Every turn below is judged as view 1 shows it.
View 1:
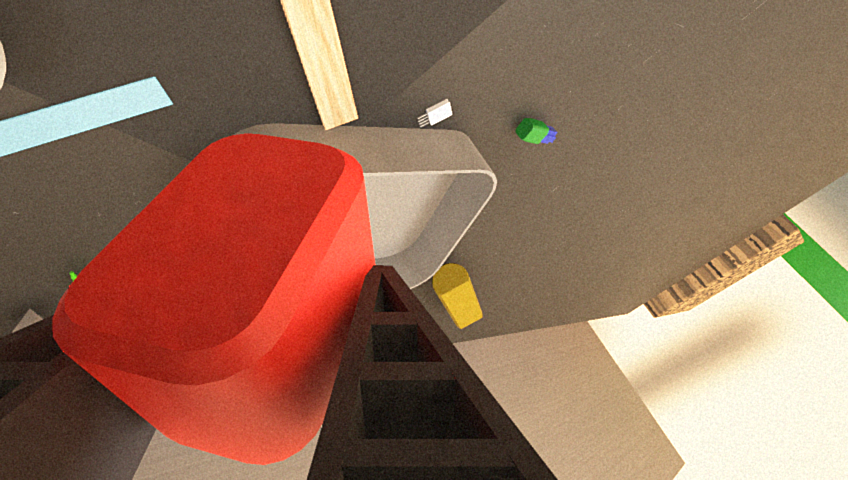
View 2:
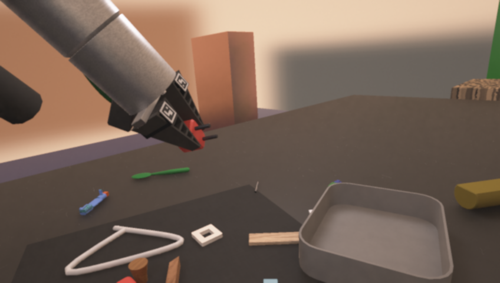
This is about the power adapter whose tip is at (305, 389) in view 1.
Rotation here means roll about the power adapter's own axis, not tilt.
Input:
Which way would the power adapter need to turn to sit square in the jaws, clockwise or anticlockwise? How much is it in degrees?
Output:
14° anticlockwise
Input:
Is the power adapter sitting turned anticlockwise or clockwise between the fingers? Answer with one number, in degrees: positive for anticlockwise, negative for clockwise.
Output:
-14
